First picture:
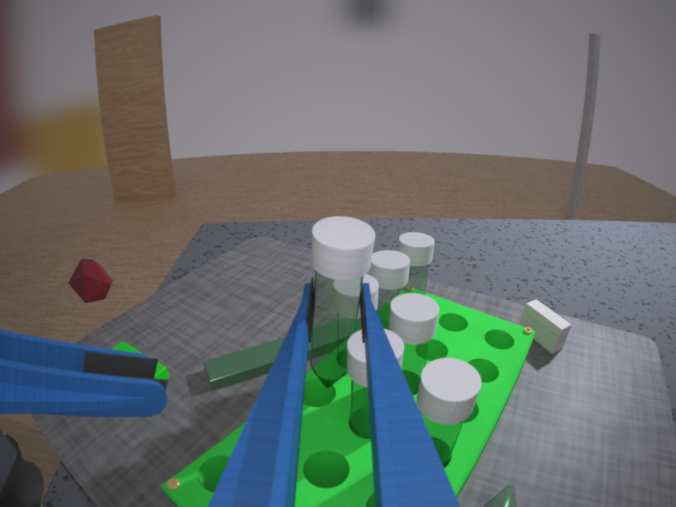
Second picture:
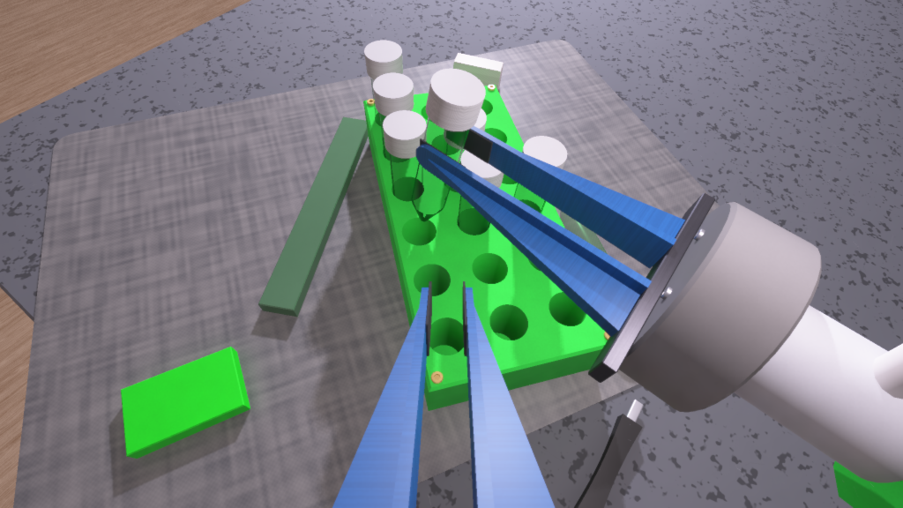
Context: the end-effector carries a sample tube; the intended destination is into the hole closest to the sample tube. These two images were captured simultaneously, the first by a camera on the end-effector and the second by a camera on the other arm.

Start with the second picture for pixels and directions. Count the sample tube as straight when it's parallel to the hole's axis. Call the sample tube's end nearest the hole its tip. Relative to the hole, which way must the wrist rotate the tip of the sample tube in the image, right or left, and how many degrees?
Right, 9 degrees

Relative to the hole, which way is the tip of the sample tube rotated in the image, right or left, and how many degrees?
Left, 9 degrees

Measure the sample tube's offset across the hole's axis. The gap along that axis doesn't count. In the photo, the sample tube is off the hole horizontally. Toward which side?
The right side

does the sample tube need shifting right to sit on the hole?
no

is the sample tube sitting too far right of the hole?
yes

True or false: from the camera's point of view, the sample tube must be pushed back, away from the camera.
False
